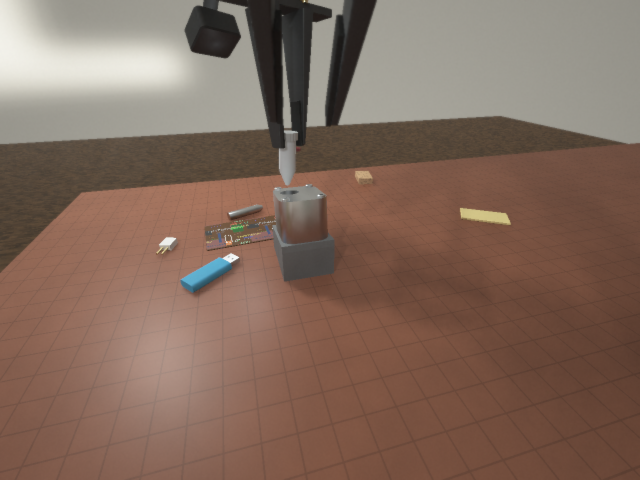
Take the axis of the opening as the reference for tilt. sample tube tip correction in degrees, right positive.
4
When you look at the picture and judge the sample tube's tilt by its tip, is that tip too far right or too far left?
The tip is too far left.
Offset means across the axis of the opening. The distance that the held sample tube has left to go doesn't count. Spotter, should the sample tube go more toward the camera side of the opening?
Yes
